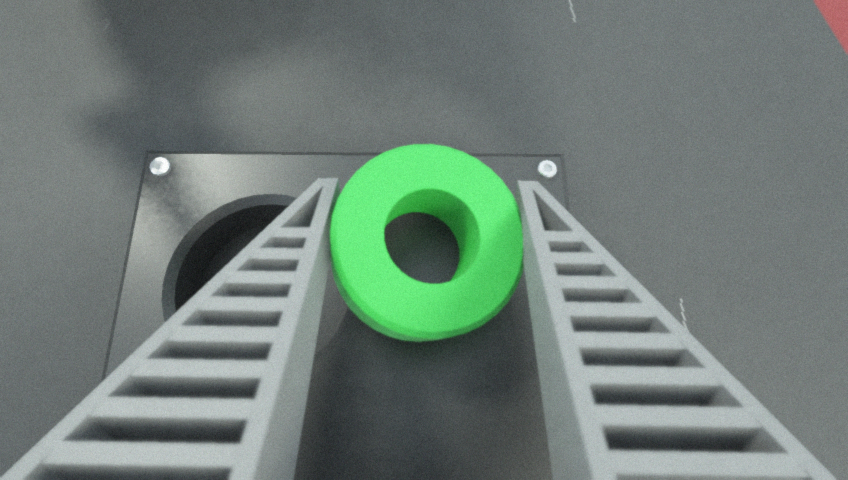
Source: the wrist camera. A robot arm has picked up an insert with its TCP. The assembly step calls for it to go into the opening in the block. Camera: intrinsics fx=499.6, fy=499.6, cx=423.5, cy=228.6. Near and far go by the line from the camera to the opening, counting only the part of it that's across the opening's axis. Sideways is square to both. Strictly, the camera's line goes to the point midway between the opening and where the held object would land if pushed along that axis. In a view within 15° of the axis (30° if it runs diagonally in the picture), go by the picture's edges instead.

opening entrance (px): (261, 283)
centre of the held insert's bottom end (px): (418, 252)
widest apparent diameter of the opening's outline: 186 px
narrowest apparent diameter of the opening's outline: 167 px
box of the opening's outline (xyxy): [170, 202, 350, 374]
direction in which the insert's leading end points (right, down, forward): [-0.18, 0.25, 0.95]
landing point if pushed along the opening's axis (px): (417, 258)
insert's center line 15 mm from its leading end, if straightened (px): (420, 230)
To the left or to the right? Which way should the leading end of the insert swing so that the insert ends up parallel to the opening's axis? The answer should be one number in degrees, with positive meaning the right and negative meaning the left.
+5
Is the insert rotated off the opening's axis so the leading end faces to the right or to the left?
left
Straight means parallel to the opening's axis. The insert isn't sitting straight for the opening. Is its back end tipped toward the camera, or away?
Toward
